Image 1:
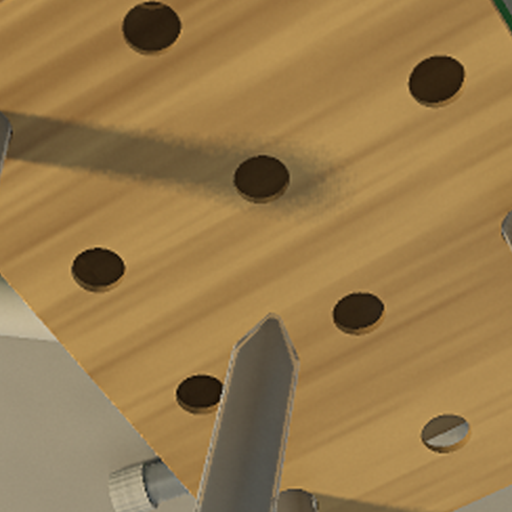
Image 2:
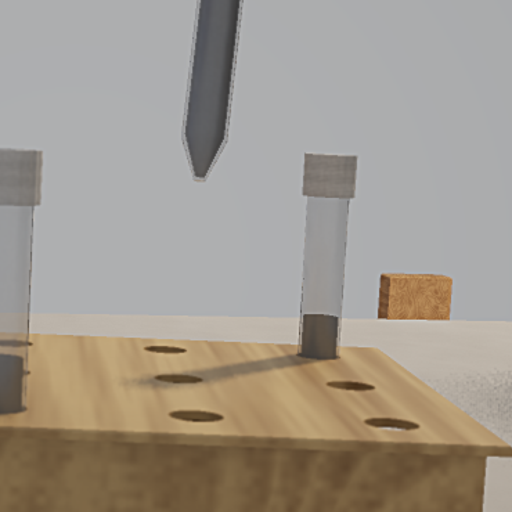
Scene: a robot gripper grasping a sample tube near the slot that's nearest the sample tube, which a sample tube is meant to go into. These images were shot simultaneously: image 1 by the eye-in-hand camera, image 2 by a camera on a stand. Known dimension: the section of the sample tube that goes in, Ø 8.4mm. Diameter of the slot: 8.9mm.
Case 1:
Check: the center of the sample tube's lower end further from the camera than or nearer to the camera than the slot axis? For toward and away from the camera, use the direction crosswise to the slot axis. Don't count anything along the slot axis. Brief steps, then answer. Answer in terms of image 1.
Image 1: tip at [273, 319], slot at [261, 179]
Image 2: tip at [199, 181], slot at [178, 378]
Let g be the gap along the axis, d the offset away from image 1's camera, and s the offset to the right in image 1
s ≈ -1.4 mm
In image 1 it looks 17.9 mm out along the axis: 0.53 g + 0.85 d + 0.01 s = 17.9
In image 2 it looks 35.7 mm out along the axis: 0.98 g + 0.06 d - 0.18 s = 35.7
Solving: g = 36.3 mm, d = -1.5 mm
Answer: Nearer
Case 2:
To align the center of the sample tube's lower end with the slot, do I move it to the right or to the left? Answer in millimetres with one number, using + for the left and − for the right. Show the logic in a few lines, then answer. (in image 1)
Tip at [273, 319], slot at [261, 179]
Gap along the axis ≈ 36.1 mm
Pushed straight in, it lands at [251, 173]
Its miss has a component of 8.7 px to the left
Scale that way ≈ 6.32 px/mm
Offset = 8.7 / 6.32 = 1.4 mm
Answer: -1.4
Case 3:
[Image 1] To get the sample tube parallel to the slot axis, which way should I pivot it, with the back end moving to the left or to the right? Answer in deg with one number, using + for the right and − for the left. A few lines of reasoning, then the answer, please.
Tip at [273, 319]
20 mm back along its center line: [250, 435]
If it were straight, that would be at [290, 432]
The difference has a component of 40.5 px to the left
At about 8.8 px/mm, that's 40.5 / 8.8 = 4.6 mm
Its back end leans asin(4.6 / 20) = 13° that way, so its tip points to the right
Answer: 13
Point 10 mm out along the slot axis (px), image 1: [267, 214]
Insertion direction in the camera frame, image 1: [0.00, -0.41, 0.91]
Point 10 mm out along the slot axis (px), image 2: [181, 324]
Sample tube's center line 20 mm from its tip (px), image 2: [211, 73]
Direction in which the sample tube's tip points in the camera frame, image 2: [-0.12, 0.99, -0.11]
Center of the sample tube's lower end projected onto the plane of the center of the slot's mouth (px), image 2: [188, 378]
